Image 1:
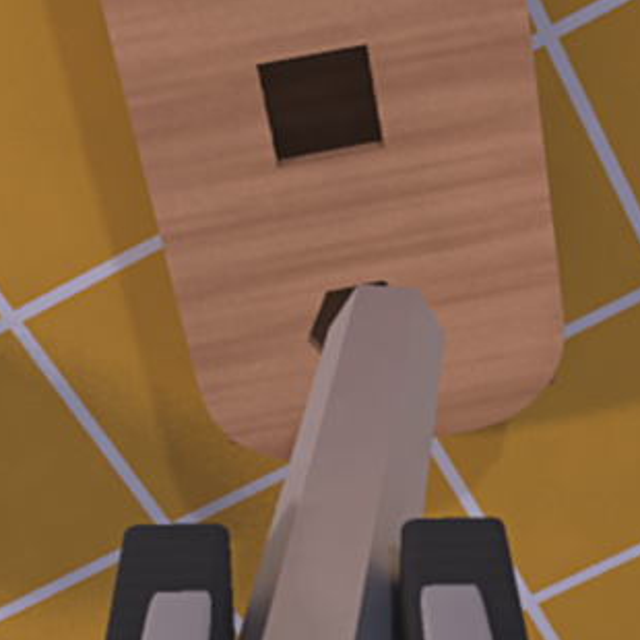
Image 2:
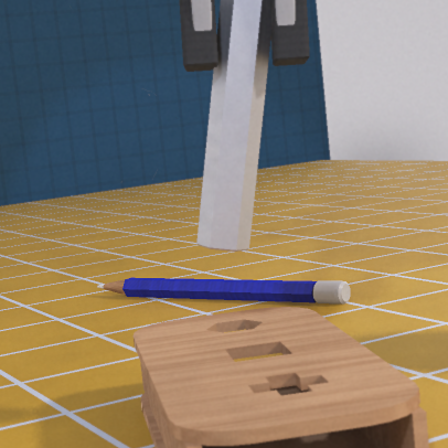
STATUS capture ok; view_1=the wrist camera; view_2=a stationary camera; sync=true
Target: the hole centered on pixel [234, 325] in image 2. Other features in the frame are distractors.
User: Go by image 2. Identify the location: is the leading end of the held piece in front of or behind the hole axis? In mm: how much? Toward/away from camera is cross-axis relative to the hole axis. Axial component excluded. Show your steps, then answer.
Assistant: Image 2: tip at [222, 247], hole at [234, 325]
Image 1: tip at [387, 329], hole at [363, 329]
Let g be the gap along the axis, d the offset away from image 2's camera, and s the offset to the right in image 2
s ≈ -1.0 mm
In image 2 it looks 21.6 mm out along the axis: 0.98 g + 0.21 d = 21.6
In image 1 it looks 0.5 mm out along the axis: 0.47 g + 0.87 d - 0.13 s = 0.5
Solving: g = 24.8 mm, d = -13.0 mm
Answer: 13.0 mm in front
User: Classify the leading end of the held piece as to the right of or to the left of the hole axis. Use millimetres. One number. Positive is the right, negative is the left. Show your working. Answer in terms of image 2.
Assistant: Tip at [222, 247], hole at [234, 325]
Gap along the axis ≈ 24.9 mm
Pushed straight in, it lands at [232, 336]
Its miss has a component of 3.5 px to the left
Scale that way ≈ 3.53 px/mm
Offset = 3.5 / 3.53 = 1.0 mm
Answer: -1.0
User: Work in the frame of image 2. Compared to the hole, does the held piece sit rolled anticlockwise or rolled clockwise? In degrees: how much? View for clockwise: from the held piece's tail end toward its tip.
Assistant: 10° clockwise
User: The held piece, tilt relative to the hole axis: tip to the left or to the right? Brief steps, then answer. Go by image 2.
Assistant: Tip at [222, 247]
50 mm back along its center line: [241, 63]
If it were straight, that would be at [203, 63]
The difference has a component of 37.6 px to the right
At about 3.73 px/mm, that's 37.6 / 3.73 = 10.1 mm
Its tail end leans asin(10.1 / 50) = 12° that way, so its tip points to the left
Answer: Left
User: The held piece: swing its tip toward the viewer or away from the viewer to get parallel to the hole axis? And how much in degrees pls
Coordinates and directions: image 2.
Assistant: 1° away
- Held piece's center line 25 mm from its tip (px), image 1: [363, 442]
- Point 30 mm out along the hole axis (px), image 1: [384, 442]
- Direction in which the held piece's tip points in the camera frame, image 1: [0.12, -0.41, 0.90]
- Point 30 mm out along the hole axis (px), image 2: [223, 223]
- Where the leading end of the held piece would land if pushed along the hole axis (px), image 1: [370, 247]
